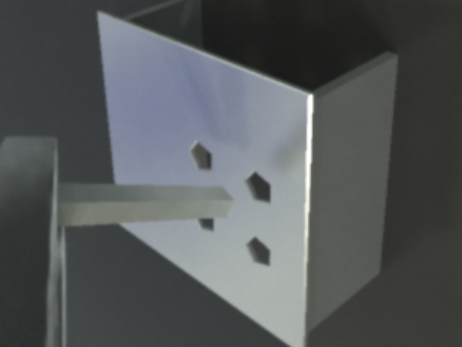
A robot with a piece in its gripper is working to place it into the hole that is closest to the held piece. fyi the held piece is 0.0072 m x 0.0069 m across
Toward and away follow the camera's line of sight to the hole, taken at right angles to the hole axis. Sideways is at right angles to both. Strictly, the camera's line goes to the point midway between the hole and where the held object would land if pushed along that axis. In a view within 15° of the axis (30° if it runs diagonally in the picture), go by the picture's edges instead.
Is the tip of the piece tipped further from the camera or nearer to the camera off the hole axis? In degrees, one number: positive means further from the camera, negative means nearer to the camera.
31

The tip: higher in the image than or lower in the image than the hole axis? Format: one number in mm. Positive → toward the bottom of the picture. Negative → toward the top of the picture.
-1.8

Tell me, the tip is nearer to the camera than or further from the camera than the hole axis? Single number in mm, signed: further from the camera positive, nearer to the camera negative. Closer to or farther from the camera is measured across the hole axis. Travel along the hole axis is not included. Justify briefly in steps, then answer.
Tip at (220, 202), hole at (258, 188)
Gap along the axis ≈ 10.7 mm
Pushed straight in, it lands at (251, 183)
Its miss has a component of 3.3 px further from the camera
Scale that way ≈ 2.47 px/mm
Offset = 3.3 / 2.47 = 1.3 mm
Answer: 1.3

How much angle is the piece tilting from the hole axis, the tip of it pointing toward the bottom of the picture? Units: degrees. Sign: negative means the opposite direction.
13

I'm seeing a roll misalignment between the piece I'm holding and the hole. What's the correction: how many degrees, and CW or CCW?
7° CCW

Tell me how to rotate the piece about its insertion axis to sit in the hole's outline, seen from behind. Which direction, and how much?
Counterclockwise, 7 degrees
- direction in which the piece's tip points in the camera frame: [0.53, 0.15, 0.83]
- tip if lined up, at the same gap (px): (227, 207)
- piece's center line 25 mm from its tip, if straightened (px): (139, 251)
